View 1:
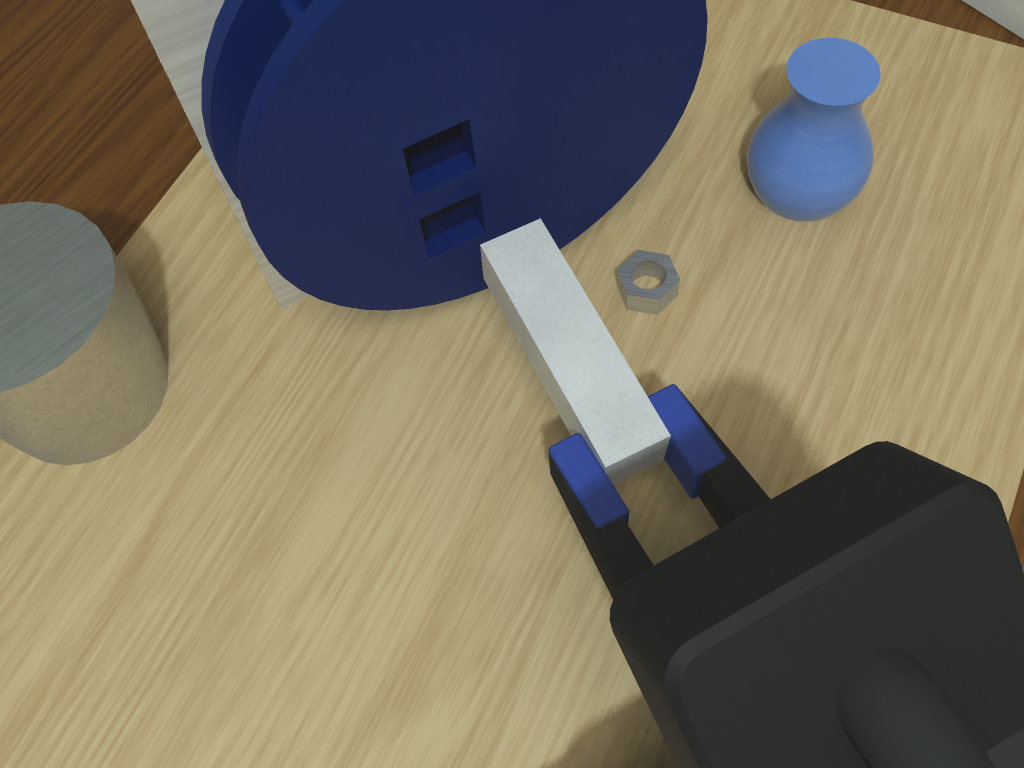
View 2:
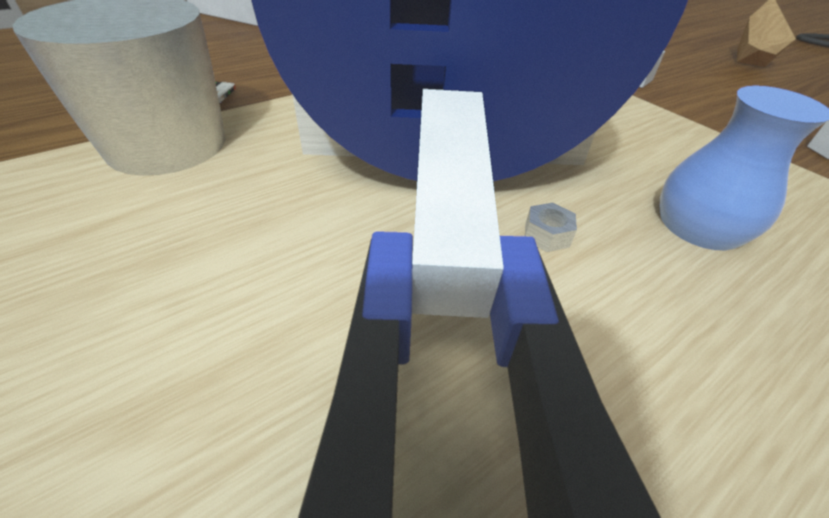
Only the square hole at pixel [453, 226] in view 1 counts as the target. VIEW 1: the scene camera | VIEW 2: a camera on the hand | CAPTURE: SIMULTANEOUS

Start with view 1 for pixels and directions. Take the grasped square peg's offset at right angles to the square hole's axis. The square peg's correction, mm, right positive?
-9.4 mm

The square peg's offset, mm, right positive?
9.4 mm

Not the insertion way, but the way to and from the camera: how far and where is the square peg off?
4.2 mm too far from the camera

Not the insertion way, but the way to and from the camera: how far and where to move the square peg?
4.2 mm closer to the camera

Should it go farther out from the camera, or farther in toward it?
Farther in toward the camera, 4.2 mm.

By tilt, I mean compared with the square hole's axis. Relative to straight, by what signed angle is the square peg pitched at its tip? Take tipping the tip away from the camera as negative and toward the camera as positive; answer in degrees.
+4°

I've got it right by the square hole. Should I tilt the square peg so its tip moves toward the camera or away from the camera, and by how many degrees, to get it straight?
Tip away from the camera, 4°

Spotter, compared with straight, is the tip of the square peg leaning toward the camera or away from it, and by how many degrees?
Toward the camera, 4°

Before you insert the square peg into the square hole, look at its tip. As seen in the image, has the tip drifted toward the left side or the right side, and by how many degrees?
The right side, 3 degrees
